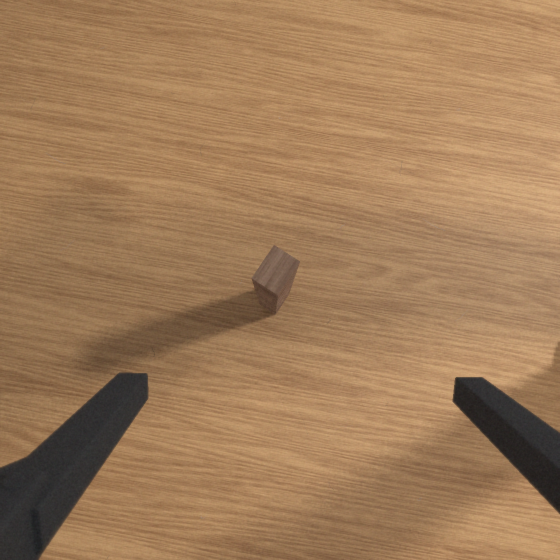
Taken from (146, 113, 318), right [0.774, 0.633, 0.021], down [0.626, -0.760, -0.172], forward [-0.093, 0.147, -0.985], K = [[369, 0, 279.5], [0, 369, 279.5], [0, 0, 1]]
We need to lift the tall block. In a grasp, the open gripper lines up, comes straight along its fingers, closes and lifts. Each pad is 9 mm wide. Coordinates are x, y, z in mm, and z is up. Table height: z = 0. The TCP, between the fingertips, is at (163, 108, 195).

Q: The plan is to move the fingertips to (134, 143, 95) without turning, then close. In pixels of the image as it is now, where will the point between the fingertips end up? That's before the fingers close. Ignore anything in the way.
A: (287, 293)

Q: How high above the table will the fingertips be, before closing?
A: 95 mm

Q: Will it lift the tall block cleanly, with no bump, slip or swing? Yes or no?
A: Yes
